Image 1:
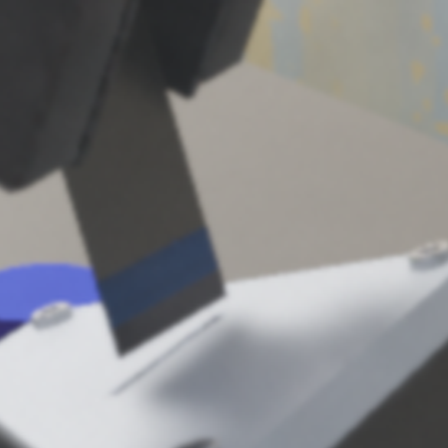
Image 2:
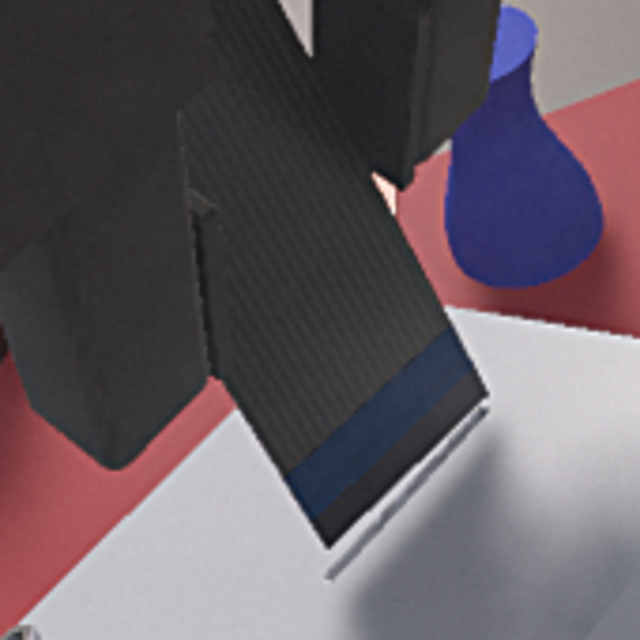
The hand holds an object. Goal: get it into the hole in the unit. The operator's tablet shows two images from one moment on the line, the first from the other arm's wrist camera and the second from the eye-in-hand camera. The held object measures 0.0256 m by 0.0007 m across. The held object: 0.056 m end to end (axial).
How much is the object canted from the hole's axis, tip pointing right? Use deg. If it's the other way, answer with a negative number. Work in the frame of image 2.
-3
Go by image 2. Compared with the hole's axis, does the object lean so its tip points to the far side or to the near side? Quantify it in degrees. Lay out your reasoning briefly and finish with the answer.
If it were straight, the object would be seen about 57° from end-on
It's seen about 59° from end-on
Its tail end leans 59 - 57 = 2° to the far side, so its tip points to the near side
Final answer: 2° to the near side
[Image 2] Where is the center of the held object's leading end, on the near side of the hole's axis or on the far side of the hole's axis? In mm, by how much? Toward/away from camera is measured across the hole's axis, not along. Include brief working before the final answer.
Image 2: tip at (410, 469), hole at (408, 491)
Image 1: tip at (175, 326), hole at (168, 352)
Let g be the gap along the axis, d the offset away from image 2's camera, and s the offset to the right in image 2
s ≈ 1.5 mm
In image 2 it looks 1.8 mm out along the axis: 0.83 g + 0.56 d = 1.8
In image 1 it looks 1.9 mm across the axis (right is positive): -0.48 d + 0.88 s = 1.9
Solving: g = 3.0 mm, d = -1.2 mm
Final answer: 1.2 mm to the near side
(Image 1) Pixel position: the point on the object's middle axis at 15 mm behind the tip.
(141, 215)
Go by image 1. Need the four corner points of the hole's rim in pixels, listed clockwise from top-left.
(108, 395), (215, 315), (224, 313), (117, 393)
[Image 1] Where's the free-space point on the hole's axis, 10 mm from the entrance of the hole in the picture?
(143, 280)
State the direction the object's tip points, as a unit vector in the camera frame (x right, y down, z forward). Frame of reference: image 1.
[0.26, 0.94, 0.22]
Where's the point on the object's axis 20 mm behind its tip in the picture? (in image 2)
(325, 321)
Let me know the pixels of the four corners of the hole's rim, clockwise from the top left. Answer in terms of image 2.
(480, 407), (489, 409), (331, 580), (323, 577)
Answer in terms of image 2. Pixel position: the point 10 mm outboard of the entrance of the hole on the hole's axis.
(363, 426)
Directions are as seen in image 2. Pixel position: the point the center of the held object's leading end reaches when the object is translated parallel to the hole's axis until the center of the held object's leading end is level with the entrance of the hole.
(423, 489)
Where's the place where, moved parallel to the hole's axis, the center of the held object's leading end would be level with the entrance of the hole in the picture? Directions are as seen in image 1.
(182, 348)
